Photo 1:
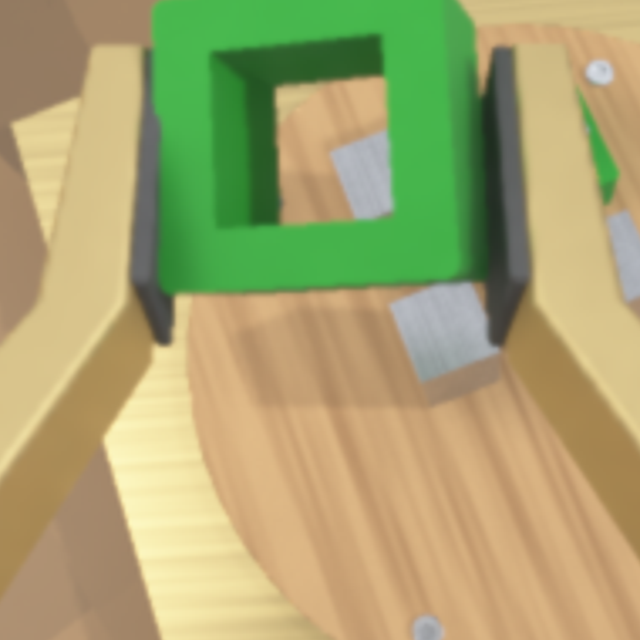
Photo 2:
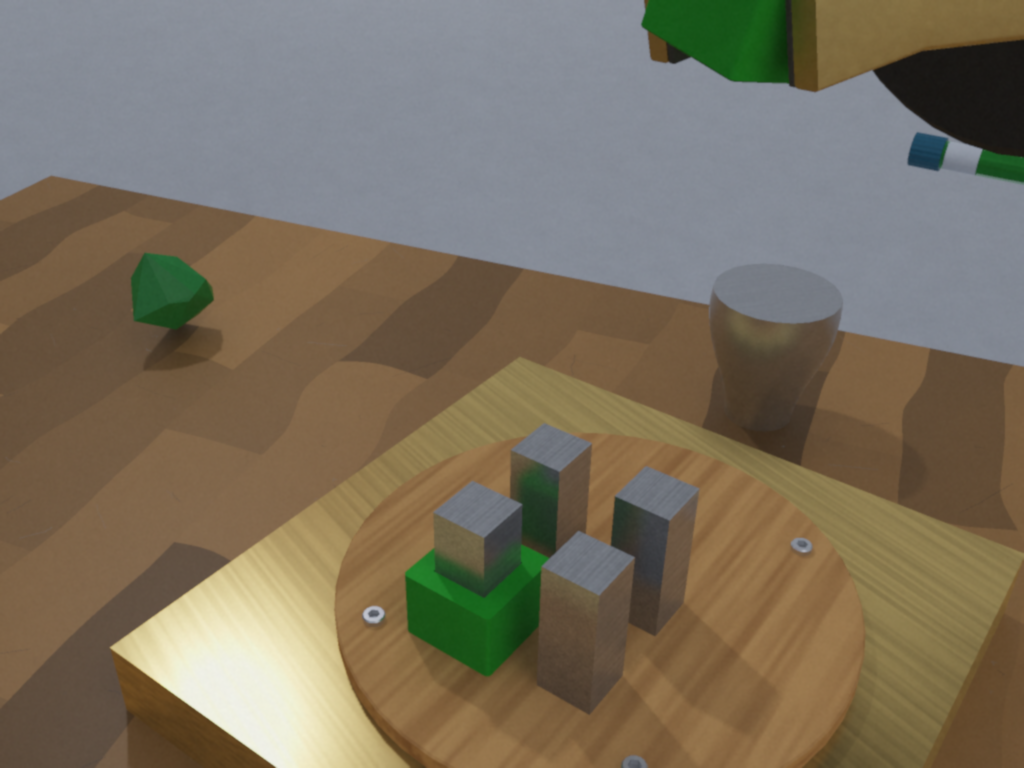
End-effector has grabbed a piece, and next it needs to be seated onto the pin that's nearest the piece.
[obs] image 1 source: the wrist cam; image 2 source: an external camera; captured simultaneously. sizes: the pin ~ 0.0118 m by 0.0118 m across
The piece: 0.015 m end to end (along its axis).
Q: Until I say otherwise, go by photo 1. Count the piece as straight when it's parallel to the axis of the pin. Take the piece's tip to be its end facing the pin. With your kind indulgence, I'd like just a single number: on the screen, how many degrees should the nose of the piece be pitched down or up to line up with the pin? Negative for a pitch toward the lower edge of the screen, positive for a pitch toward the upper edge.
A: -11°

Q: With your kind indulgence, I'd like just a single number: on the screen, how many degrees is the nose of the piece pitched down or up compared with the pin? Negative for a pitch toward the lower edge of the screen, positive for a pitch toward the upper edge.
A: +11°

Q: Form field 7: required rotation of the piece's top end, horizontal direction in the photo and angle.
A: Right, 8°

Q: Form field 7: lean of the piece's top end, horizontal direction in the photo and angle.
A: Left, 8°

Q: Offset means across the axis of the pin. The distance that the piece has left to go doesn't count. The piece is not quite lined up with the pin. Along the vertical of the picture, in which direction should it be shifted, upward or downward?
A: Upward

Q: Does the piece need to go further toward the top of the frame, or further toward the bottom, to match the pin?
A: Further toward the top

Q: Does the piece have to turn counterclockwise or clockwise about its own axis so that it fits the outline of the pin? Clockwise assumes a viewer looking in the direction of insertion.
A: counterclockwise
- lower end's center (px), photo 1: [353, 156]
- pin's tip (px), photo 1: [444, 327]
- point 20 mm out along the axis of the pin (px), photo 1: [438, 299]
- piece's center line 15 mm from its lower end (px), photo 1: [299, 132]
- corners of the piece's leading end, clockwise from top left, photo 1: [225, 42], [475, 14], [494, 282], [234, 296]
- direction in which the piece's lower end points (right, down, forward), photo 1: [0.27, 0.15, 0.95]
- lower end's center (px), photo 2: [732, 55]
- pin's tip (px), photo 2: [657, 492]
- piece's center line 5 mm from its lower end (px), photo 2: [744, 21]
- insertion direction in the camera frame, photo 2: [-0.02, 0.84, 0.54]
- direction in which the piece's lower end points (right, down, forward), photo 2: [-0.25, 0.80, 0.54]
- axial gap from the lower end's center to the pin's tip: 83 mm
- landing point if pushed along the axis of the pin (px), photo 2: [676, 501]
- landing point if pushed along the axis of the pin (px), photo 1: [415, 336]
